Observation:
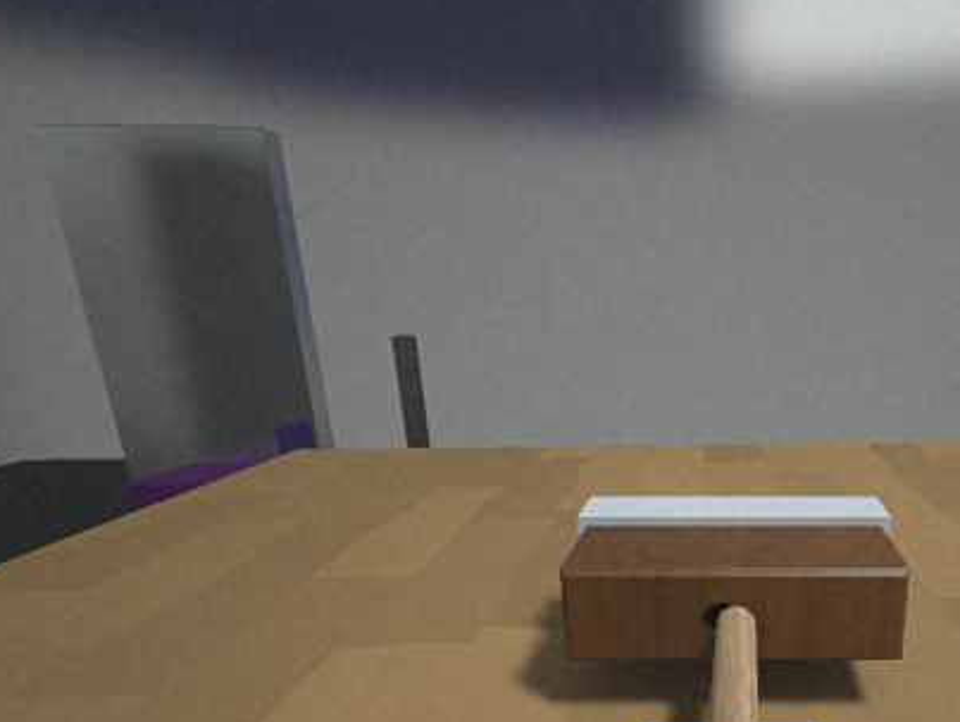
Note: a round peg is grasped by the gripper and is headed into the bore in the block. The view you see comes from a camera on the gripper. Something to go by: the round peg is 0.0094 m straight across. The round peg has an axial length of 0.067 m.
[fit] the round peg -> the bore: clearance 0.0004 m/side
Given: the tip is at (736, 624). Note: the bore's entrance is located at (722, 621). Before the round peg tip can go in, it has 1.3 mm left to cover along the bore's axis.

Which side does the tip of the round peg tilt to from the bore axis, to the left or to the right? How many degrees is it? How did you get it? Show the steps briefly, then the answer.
Tip at (736, 624)
30 mm back along its center line: (734, 692)
If it were straight, that would be at (737, 693)
The difference has a component of 3.0 px to the left
At about 4.94 px/mm, that's 3.0 / 4.94 = 0.6 mm
Its rear end leans asin(0.6 / 30) = 1° that way, so its tip points to the right
So: 1 deg right
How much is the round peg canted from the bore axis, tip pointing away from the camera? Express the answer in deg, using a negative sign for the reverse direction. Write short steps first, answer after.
If it were straight, the round peg would be seen about 27° from end-on
It's seen about 27° from end-on
Its rear end leans 27 - 27 = 0°
So: 0
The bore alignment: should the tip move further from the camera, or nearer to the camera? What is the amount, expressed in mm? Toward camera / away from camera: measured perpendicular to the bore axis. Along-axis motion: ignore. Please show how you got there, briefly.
Tip at (736, 624), bore at (722, 621)
Gap along the axis ≈ 1.3 mm
Pushed straight in, it lands at (736, 621)
Its miss has a component of 0.3 px further from the camera
Scale that way ≈ 3.67 px/mm
Offset = 0.3 / 3.67 = 0.1 mm
So: 0.1 mm nearer
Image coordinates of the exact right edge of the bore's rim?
(742, 621)
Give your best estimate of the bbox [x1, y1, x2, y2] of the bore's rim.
[701, 602, 742, 639]
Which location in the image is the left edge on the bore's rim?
(701, 621)
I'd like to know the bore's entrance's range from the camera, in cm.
16.8 cm
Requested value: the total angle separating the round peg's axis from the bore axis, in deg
1
